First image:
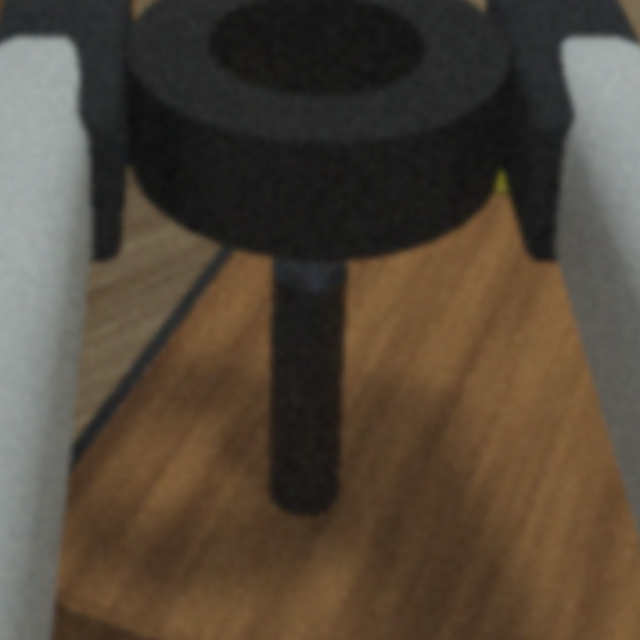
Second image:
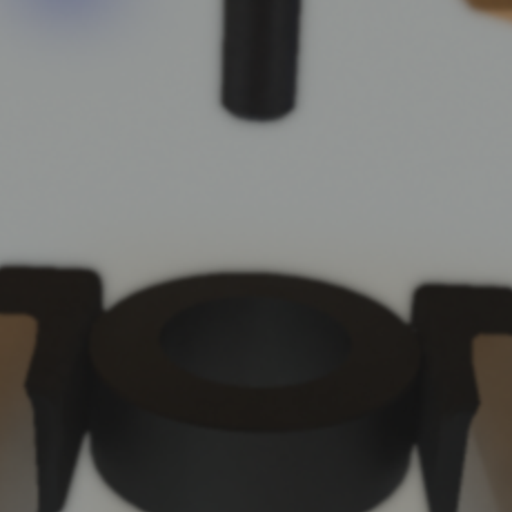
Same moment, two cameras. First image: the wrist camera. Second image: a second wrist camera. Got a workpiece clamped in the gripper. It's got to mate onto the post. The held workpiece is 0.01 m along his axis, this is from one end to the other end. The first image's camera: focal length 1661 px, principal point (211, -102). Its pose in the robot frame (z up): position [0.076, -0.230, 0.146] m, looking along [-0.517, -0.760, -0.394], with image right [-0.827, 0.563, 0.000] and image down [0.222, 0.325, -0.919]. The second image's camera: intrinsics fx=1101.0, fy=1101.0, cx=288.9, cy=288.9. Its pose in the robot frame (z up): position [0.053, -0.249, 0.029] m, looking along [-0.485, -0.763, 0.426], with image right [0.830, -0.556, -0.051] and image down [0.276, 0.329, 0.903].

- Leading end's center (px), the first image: (313, 154)
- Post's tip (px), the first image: (310, 258)
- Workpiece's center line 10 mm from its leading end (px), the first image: (316, 45)
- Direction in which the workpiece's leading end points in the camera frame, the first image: [0.00, 0.92, 0.39]
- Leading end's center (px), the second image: (256, 338)
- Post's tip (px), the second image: (257, 114)
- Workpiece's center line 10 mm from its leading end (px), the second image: (251, 434)
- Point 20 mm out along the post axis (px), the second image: (250, 313)
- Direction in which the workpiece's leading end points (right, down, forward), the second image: [0.05, -0.90, -0.43]
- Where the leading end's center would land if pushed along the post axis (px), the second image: (264, 150)
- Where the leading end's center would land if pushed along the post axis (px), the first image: (308, 330)
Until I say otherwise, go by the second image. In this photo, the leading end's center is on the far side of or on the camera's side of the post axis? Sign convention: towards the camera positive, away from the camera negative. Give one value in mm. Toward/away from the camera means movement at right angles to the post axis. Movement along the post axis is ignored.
10
